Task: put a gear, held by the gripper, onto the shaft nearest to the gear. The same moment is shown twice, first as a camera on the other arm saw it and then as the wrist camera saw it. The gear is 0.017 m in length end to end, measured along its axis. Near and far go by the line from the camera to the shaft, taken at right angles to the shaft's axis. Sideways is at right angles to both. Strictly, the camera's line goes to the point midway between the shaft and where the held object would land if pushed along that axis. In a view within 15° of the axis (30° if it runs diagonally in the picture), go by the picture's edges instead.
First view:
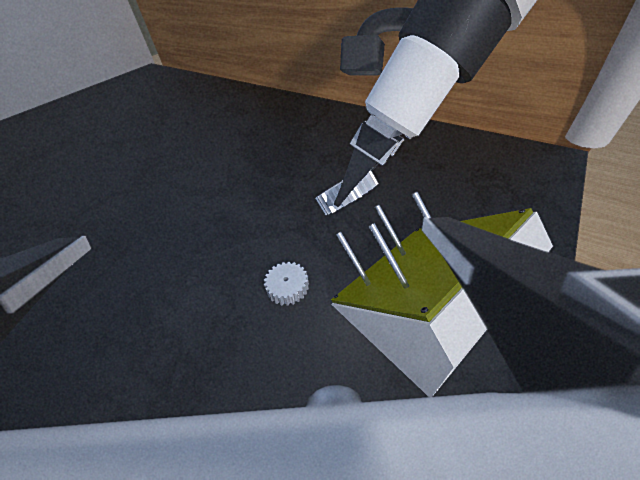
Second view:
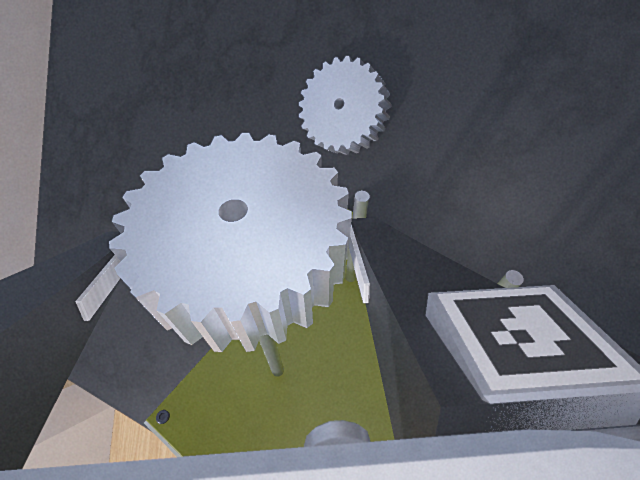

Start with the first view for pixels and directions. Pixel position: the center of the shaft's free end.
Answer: [371, 224]

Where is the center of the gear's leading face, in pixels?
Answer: [351, 199]

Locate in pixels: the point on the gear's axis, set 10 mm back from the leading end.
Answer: [345, 189]

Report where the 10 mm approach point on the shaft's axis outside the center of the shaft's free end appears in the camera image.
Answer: [365, 214]

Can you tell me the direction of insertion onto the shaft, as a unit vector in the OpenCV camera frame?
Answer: [0.51, 0.85, 0.14]

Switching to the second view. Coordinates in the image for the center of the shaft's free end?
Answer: [258, 313]

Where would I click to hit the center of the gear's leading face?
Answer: [246, 251]

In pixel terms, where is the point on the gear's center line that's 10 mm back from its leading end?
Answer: [239, 229]

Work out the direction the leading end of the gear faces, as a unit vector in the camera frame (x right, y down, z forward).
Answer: [0.01, 0.57, 0.82]

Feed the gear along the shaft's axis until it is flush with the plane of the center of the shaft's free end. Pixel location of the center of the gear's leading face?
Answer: [260, 299]

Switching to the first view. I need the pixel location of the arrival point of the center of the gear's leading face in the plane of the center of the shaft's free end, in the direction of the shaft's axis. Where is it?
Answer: [366, 226]

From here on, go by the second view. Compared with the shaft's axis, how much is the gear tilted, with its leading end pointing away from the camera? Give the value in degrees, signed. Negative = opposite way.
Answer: -1

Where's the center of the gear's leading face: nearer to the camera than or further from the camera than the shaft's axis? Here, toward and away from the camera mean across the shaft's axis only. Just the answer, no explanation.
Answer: Further

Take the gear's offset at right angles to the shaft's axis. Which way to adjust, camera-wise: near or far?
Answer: Near.

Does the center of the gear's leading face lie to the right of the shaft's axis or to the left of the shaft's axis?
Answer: Right

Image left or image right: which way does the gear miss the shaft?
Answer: Image right

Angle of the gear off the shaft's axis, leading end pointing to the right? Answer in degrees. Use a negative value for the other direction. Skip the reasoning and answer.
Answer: 0

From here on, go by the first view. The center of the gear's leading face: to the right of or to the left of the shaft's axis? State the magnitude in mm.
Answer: 4.4 mm left

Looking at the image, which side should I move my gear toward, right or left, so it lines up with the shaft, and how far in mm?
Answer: Right, 4.4 mm

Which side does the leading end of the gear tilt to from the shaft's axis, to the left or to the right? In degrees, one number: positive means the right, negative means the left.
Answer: 1
